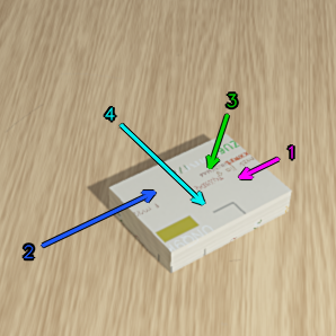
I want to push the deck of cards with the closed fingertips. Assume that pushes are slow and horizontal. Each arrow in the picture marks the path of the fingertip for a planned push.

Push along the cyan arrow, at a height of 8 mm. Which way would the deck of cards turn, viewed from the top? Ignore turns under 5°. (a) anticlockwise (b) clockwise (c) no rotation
c
